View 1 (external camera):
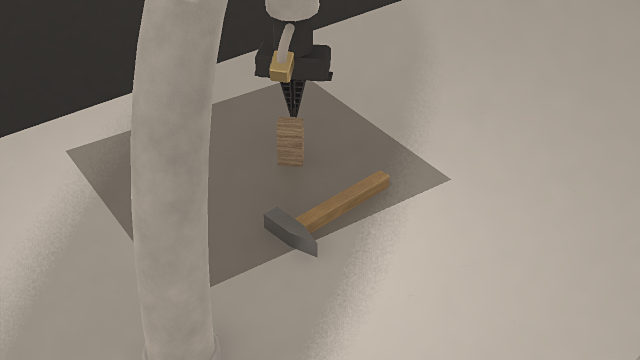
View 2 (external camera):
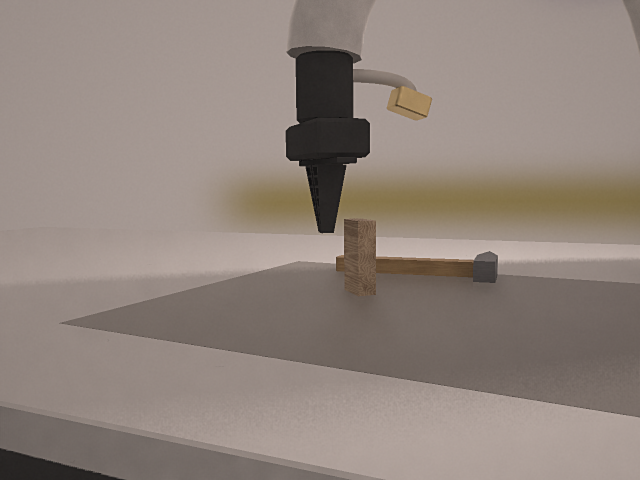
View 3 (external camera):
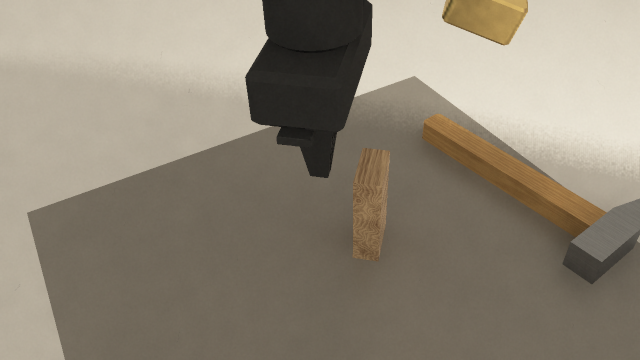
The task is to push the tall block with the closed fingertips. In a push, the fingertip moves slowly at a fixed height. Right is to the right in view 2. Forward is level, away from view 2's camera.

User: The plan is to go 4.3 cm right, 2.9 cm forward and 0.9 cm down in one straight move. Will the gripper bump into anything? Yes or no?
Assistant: Yes
